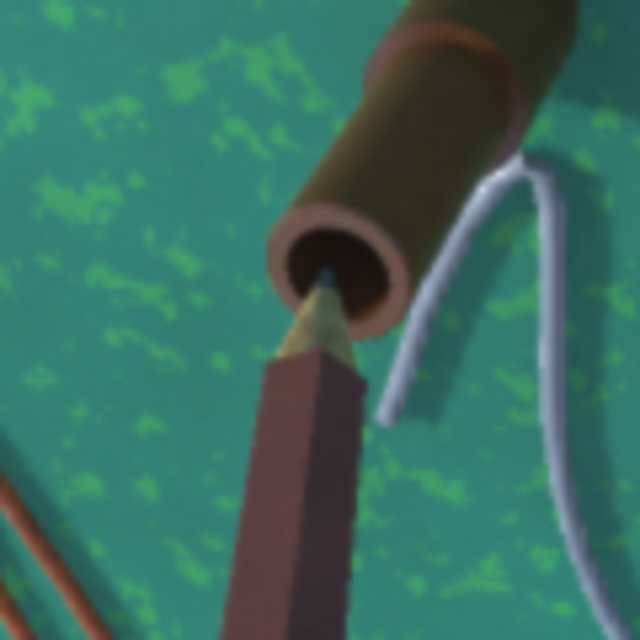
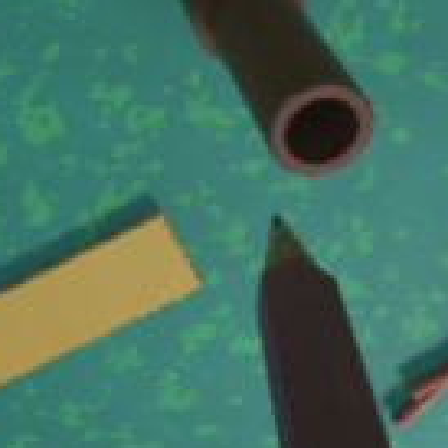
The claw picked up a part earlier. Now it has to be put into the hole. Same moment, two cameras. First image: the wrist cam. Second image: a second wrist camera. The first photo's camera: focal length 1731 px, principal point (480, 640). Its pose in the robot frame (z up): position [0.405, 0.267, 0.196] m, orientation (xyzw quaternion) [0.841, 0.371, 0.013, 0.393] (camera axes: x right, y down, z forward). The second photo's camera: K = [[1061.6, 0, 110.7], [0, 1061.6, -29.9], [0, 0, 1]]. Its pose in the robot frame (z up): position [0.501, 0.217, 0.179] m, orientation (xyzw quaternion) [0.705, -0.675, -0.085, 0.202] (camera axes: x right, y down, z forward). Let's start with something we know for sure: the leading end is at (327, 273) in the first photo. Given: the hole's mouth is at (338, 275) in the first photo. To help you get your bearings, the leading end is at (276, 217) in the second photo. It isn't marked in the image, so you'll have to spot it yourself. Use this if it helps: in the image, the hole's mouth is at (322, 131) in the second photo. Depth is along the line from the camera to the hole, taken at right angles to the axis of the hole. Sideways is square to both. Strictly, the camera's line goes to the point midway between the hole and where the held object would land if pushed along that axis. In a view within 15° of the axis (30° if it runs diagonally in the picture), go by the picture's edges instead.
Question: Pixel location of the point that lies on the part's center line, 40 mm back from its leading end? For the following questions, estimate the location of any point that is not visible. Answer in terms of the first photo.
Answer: (289, 571)
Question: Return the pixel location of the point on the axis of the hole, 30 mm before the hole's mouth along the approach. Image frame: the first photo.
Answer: (222, 462)
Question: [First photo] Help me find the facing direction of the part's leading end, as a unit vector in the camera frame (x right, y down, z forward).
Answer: [0.00, -0.67, 0.74]
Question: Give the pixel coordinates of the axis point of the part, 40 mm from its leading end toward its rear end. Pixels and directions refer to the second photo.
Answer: (327, 422)
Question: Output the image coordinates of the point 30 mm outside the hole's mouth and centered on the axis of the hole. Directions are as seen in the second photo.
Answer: (411, 276)
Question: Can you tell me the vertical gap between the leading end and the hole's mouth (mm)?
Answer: 14.6 mm
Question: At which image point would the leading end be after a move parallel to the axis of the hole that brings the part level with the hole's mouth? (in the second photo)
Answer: (245, 151)
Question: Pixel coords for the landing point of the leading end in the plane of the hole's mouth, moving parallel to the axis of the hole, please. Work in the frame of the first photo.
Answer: (380, 190)
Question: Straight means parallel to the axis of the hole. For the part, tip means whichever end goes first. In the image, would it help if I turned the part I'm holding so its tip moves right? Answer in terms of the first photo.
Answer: Yes
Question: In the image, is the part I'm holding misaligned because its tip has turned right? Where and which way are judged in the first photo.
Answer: No
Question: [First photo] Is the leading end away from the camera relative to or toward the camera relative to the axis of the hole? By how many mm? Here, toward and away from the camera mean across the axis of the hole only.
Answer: Toward, 10.9 mm
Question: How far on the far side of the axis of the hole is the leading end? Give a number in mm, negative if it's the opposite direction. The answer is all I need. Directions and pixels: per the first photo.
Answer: -10.9
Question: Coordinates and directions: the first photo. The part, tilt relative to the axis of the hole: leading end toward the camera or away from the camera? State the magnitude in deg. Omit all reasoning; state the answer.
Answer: Away, 10°
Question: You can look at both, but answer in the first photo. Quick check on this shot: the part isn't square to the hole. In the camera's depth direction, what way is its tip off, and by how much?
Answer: Away from the camera, 10°
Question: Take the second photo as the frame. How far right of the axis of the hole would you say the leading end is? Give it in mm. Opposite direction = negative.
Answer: -10.5
